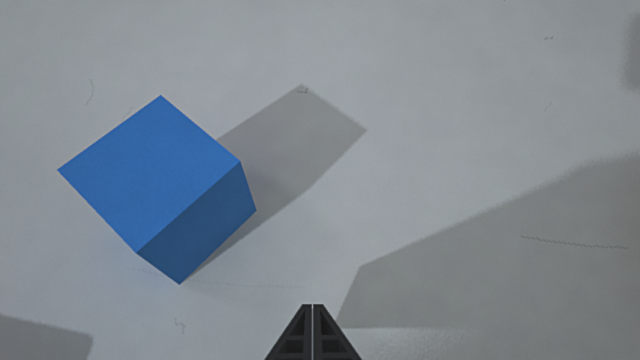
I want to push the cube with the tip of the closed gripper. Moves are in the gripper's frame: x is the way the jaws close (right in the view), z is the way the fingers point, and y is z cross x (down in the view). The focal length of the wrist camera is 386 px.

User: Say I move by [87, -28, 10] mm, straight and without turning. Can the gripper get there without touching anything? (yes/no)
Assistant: yes

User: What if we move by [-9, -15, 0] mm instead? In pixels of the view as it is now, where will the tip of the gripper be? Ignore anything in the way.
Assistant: [281, 276]
